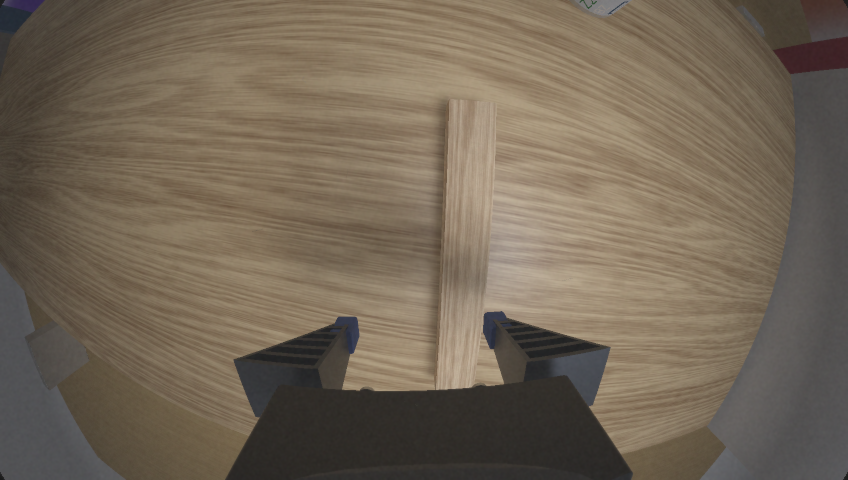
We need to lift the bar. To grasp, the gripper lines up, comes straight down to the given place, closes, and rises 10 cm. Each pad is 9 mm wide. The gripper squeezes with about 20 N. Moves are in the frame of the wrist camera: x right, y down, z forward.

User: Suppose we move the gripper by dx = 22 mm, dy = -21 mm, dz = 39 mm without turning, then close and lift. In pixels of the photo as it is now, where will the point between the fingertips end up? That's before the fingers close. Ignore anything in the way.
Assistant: (457, 274)

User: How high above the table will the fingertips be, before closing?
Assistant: 11 mm

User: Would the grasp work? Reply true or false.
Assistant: true

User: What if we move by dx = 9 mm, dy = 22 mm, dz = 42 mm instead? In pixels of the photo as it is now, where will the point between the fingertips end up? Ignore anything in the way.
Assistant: (435, 340)

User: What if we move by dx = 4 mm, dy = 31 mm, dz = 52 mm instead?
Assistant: (427, 348)

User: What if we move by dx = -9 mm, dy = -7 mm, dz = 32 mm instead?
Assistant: (406, 298)
